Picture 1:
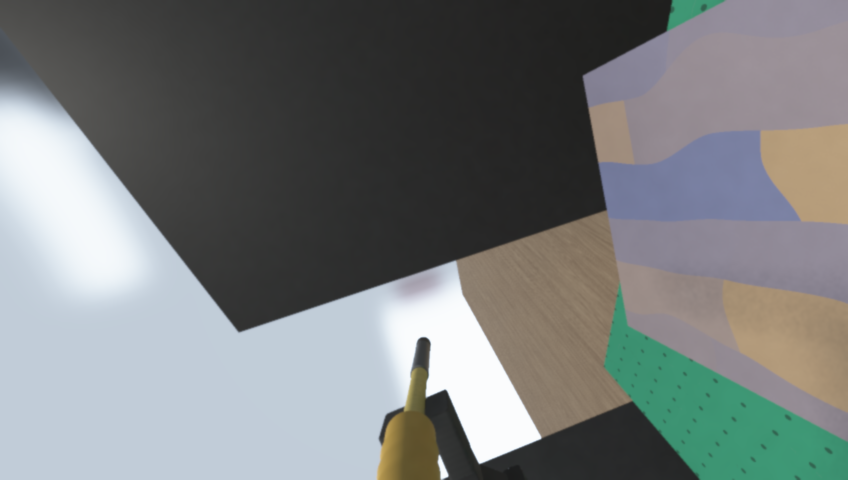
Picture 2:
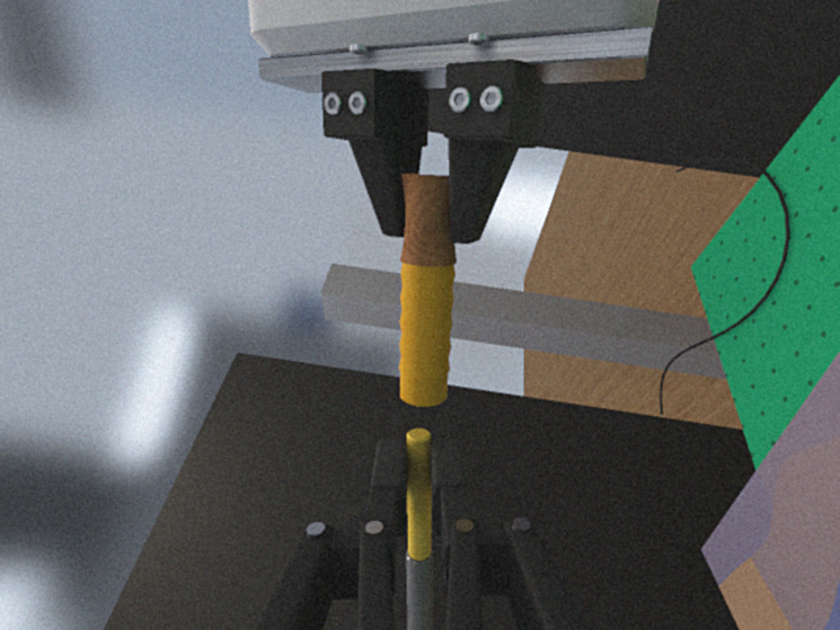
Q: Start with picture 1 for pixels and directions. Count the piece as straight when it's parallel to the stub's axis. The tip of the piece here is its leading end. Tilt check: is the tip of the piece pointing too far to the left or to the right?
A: left
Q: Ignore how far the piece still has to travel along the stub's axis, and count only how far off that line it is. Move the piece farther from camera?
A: Yes
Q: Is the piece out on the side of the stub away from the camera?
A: No
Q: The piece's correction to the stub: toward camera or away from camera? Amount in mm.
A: Away from camera, 4.1 mm.
